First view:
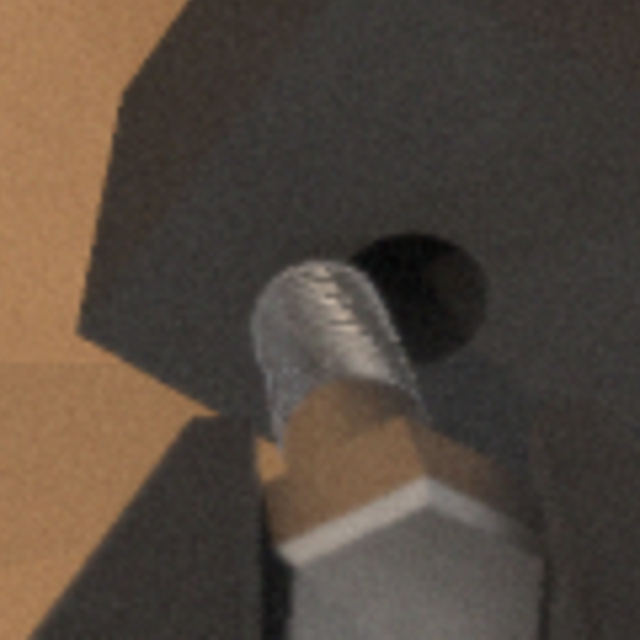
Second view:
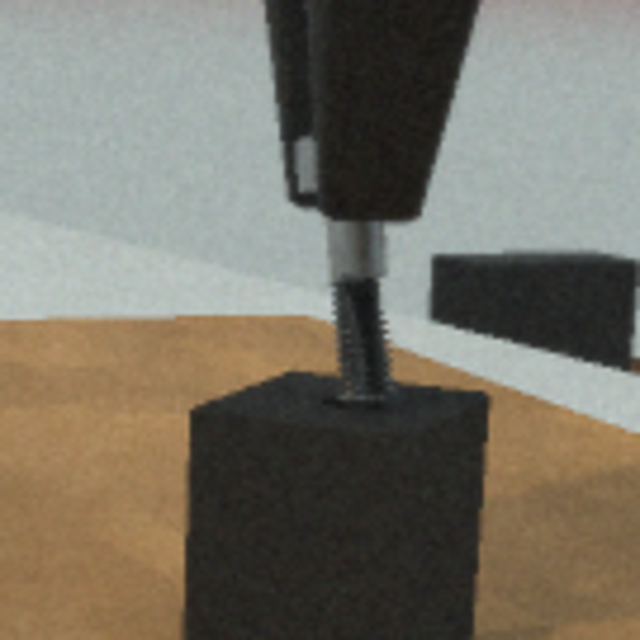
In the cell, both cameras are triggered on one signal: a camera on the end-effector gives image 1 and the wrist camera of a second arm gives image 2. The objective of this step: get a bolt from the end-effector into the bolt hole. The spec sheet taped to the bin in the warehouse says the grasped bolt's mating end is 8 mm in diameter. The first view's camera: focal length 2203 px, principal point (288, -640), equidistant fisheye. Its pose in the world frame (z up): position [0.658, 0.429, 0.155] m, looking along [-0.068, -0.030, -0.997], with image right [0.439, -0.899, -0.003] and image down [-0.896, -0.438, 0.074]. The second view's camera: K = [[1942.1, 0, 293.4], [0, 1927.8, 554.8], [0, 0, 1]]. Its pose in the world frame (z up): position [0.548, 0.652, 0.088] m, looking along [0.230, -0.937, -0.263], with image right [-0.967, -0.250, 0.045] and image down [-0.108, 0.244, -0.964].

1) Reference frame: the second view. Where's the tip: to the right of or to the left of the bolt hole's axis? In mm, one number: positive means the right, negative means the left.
1.6
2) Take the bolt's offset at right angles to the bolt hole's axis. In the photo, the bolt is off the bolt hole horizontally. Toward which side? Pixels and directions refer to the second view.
The right side
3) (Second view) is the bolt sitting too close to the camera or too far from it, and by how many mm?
too close to the camera, 5.3 mm
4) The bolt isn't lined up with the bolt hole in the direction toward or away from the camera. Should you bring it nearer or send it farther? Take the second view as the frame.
Farther
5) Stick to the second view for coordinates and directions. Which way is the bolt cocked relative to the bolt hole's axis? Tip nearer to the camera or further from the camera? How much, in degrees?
nearer, 5 degrees
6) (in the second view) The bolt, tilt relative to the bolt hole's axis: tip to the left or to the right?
right
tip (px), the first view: (317, 319)
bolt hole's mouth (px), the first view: (410, 300)
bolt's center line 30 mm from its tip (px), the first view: (396, 566)
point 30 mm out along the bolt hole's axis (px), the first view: (440, 593)
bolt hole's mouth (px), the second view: (355, 403)
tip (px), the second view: (367, 399)
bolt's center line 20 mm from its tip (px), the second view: (356, 250)
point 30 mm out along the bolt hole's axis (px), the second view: (367, 184)
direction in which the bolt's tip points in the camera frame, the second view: [0.08, 0.98, 0.18]
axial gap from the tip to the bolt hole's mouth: 1.7 mm
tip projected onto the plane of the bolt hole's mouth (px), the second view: (366, 411)
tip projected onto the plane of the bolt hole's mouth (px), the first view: (317, 305)
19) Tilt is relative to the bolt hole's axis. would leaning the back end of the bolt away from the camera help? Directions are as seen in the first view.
yes
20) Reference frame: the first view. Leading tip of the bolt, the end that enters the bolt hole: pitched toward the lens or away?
Away
